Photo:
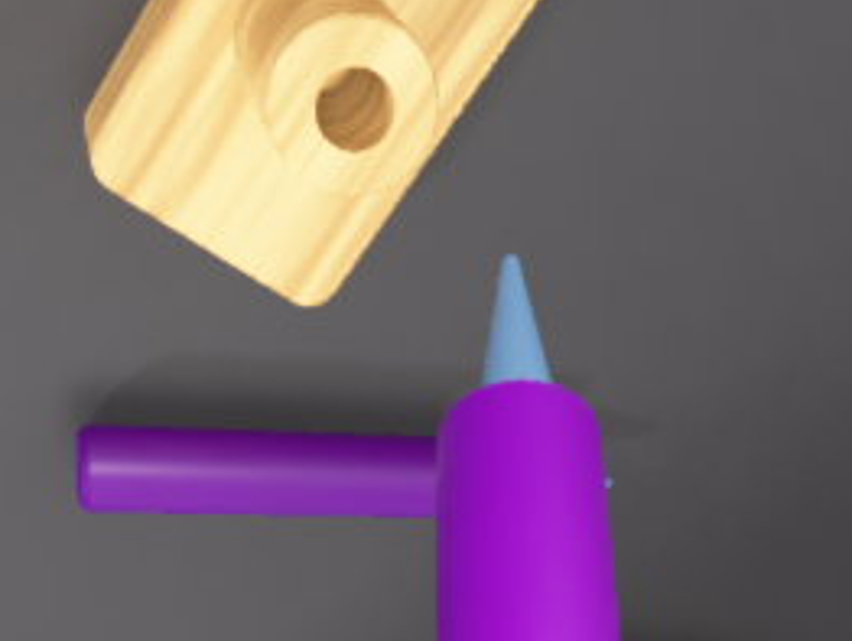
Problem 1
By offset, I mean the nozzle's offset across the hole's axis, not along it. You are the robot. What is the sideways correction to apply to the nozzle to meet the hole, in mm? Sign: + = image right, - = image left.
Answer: -4.6 mm
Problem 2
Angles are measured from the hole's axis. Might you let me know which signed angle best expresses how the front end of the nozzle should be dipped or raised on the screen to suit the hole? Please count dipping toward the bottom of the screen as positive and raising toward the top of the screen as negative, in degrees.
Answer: +12°
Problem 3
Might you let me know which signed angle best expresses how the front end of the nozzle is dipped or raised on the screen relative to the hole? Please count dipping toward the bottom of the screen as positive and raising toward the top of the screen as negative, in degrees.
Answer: -12°
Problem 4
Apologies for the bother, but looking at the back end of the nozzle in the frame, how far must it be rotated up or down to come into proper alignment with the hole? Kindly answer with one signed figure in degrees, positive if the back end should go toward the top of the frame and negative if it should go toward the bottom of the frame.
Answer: +12°
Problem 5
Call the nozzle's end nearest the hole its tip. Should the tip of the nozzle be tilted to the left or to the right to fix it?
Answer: The tip should be tilted to the left.
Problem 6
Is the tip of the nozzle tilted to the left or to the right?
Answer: The tip is tilted to the right.
